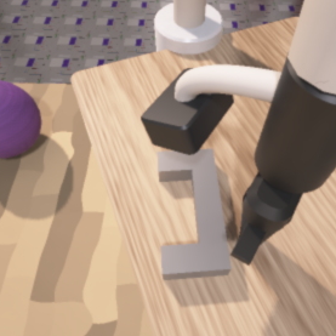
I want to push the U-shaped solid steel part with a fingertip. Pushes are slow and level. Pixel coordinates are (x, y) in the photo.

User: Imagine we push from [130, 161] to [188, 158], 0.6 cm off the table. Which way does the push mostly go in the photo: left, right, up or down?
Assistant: right

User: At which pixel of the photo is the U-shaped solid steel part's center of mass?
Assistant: [197, 208]

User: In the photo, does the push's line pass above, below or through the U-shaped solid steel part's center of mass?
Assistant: Above it

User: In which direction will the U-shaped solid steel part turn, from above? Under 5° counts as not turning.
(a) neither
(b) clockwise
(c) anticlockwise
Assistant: b
